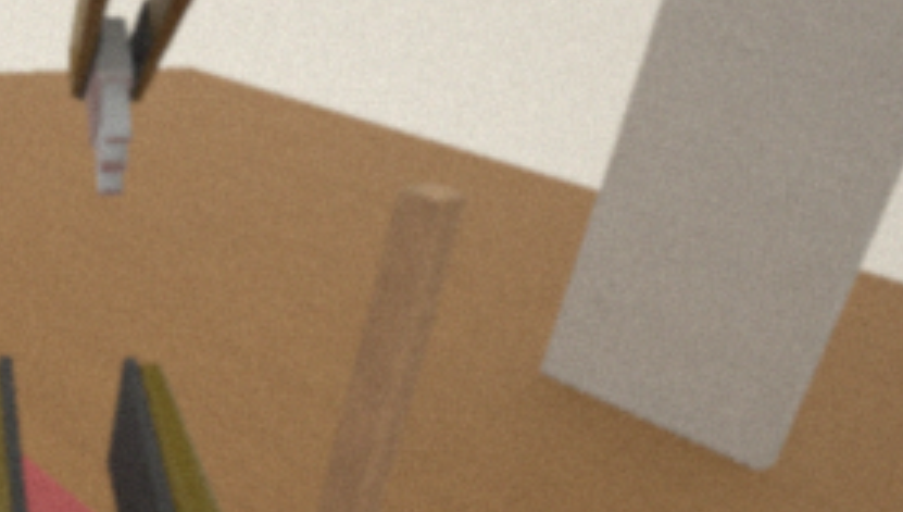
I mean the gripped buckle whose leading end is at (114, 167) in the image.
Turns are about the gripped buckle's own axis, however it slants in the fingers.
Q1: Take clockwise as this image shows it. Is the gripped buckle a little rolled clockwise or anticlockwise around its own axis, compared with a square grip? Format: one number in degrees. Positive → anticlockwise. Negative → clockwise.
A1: 8
